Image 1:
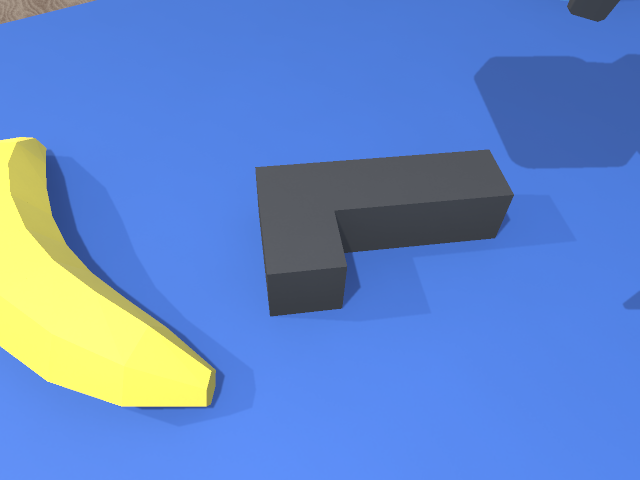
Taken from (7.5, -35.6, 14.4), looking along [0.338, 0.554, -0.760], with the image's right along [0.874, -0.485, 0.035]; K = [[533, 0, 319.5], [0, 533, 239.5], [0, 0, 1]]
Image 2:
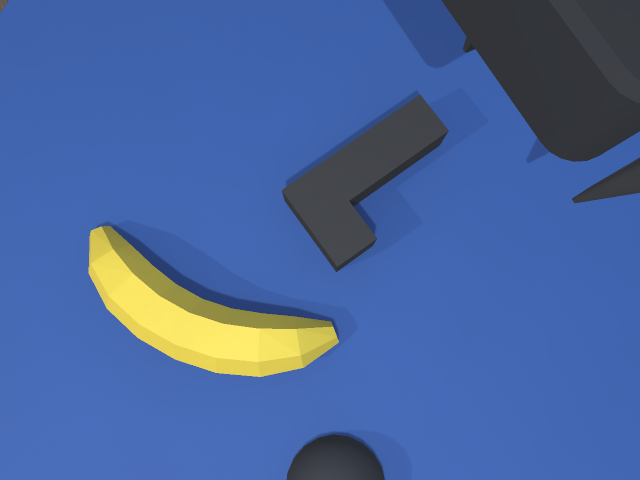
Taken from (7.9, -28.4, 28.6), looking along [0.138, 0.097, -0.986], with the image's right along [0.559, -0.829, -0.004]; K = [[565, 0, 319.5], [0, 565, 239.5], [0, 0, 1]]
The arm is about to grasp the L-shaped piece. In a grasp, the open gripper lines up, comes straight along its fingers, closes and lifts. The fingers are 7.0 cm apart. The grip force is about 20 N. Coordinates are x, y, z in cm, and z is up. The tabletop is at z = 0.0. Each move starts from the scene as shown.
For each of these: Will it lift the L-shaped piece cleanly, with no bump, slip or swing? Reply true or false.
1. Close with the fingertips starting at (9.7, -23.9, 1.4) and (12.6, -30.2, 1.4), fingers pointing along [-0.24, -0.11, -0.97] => false
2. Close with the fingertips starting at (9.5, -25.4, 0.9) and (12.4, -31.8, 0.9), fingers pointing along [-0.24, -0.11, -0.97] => false
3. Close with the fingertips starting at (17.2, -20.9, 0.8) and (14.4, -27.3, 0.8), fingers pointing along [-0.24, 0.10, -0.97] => true
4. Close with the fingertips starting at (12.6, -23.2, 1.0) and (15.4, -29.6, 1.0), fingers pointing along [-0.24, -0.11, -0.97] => false
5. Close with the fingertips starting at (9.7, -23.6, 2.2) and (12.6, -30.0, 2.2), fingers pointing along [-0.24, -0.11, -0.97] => false
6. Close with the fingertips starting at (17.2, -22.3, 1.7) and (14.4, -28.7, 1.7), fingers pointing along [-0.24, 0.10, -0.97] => true
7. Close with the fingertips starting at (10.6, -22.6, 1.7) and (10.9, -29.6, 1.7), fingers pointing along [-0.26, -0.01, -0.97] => false
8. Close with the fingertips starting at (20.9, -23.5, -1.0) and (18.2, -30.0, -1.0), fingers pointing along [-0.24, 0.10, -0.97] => false
